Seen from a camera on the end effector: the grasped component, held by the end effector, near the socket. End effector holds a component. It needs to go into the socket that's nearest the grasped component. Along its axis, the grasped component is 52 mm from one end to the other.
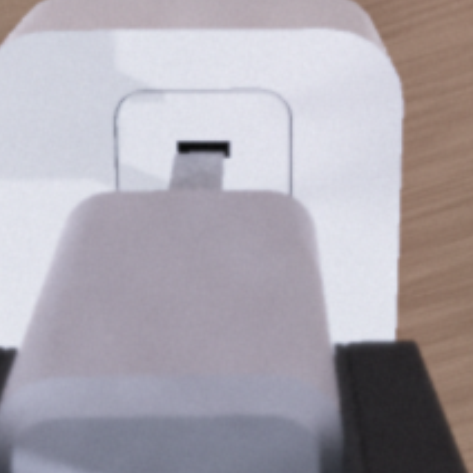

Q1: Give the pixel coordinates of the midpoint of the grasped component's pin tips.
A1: [200, 202]

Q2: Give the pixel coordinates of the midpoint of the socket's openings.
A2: [204, 192]

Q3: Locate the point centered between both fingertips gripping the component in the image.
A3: [178, 434]

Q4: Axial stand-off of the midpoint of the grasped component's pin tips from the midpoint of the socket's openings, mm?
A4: 9.5 mm

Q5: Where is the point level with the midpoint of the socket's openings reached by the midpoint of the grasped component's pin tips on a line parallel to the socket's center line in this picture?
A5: [203, 171]

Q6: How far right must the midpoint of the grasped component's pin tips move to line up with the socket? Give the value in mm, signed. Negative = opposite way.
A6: 0.4

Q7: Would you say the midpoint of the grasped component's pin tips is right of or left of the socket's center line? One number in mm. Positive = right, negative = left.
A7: -0.4

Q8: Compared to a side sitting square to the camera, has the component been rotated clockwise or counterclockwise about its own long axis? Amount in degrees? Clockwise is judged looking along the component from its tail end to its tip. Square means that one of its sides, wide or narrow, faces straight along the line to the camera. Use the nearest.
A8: counterclockwise, 5.9°

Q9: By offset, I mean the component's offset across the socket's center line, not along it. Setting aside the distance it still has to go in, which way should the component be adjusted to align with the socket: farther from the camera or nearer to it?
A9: Farther

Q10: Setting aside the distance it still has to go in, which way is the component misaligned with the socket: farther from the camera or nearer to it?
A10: Nearer

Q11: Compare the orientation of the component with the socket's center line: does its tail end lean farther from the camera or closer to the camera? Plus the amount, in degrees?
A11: farther, 2.7°

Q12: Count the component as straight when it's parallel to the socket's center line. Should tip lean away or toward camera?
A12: away
